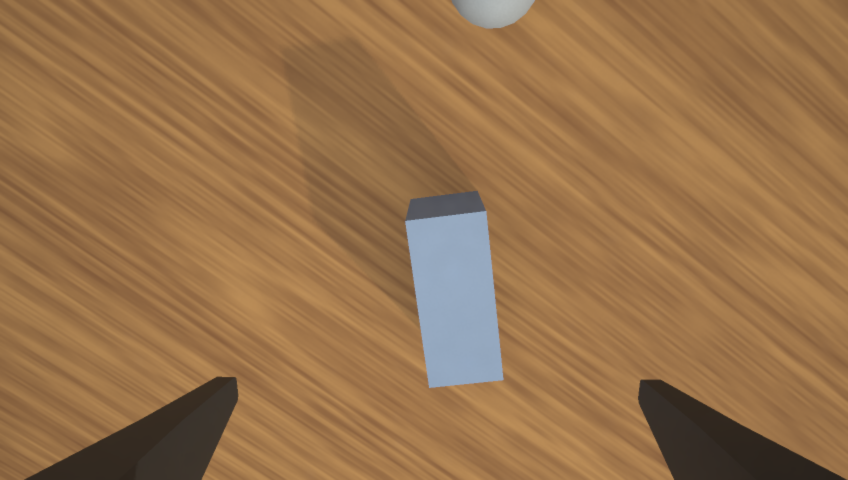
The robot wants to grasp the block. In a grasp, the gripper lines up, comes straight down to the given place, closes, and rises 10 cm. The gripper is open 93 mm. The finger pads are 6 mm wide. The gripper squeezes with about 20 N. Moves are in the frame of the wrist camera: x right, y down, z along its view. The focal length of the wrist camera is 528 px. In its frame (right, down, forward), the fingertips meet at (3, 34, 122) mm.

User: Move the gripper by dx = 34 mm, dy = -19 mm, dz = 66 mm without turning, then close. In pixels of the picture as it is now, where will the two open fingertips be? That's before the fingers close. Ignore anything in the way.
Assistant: (396, 282) and (658, 283)

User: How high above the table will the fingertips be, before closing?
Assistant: 17 mm

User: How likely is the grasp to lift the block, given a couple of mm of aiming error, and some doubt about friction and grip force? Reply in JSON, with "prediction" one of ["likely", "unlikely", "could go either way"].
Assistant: {"prediction": "likely"}
